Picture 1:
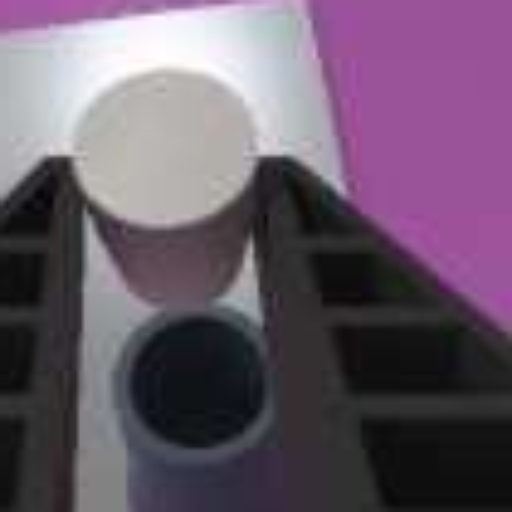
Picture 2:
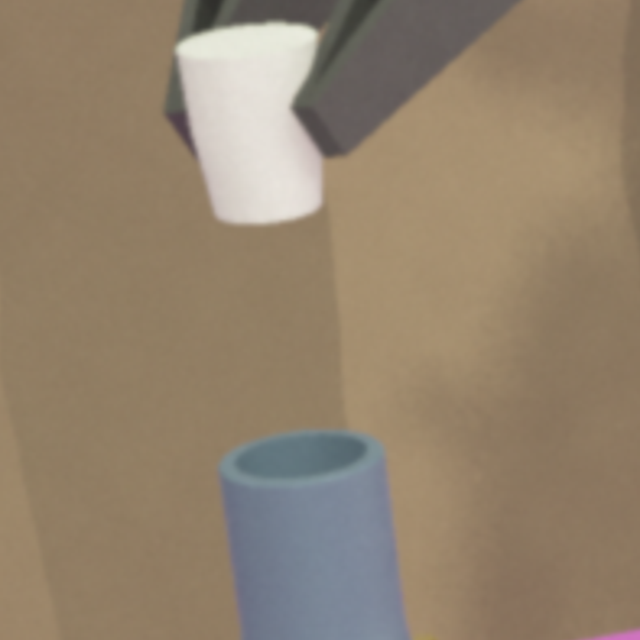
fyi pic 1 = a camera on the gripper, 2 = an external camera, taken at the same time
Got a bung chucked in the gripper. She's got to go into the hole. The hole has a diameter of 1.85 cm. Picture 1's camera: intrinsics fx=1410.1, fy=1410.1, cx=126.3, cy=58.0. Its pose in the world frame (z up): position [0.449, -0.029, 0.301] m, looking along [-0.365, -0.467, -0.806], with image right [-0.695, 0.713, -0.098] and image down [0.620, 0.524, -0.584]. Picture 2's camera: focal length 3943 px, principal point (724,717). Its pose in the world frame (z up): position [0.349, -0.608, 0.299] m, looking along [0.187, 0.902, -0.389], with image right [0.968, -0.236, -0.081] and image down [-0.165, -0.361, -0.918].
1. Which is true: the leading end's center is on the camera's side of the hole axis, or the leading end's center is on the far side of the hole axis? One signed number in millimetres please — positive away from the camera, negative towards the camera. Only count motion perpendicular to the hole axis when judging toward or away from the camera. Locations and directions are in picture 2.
0
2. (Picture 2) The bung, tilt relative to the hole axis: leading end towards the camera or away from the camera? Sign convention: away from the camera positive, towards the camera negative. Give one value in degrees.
0
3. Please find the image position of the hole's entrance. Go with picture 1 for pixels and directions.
(198,381)
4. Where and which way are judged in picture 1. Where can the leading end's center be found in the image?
(180,253)
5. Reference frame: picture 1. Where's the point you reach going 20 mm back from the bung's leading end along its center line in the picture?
(166,160)
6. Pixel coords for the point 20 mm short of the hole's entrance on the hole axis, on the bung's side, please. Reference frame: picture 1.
(188,315)
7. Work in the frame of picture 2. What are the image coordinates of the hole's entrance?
(301,455)
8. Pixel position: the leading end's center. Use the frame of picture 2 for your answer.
(268,208)
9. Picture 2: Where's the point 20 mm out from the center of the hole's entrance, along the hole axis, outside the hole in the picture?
(283,318)
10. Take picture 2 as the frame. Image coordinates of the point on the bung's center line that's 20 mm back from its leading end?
(249,63)
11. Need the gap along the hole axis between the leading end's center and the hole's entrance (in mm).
36 mm
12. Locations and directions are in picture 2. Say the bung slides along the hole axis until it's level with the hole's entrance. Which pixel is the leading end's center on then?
(300,455)
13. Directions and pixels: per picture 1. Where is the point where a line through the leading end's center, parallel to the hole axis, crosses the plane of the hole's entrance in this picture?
(198,380)
